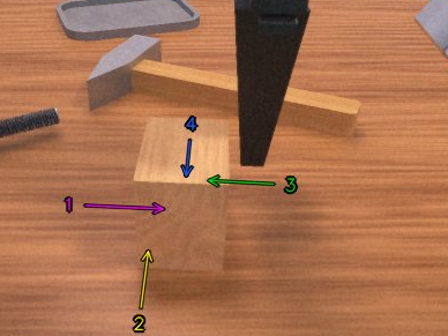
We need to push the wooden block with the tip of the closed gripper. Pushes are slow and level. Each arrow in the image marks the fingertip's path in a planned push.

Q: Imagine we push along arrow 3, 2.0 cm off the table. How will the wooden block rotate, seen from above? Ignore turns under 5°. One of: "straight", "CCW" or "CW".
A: CCW
